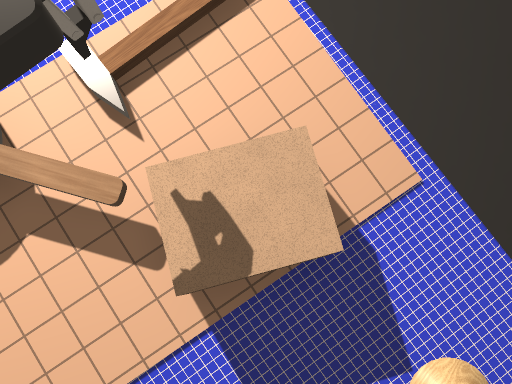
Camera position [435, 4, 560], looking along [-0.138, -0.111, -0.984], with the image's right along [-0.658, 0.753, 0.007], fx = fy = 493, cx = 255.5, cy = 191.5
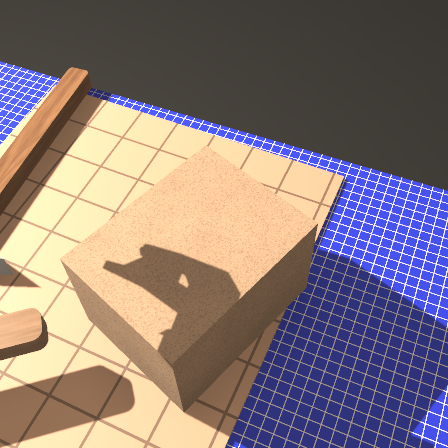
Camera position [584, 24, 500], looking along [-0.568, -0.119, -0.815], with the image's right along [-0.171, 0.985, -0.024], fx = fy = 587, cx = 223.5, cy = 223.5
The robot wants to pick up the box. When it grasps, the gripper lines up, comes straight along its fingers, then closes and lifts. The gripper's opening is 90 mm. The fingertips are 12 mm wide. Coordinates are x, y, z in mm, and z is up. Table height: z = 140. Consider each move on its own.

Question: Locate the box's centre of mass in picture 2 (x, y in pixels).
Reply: [195, 274]

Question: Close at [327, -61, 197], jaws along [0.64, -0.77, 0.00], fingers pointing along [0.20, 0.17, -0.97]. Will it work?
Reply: No

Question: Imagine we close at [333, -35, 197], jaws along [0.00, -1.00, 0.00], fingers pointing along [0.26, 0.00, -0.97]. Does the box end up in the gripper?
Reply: No
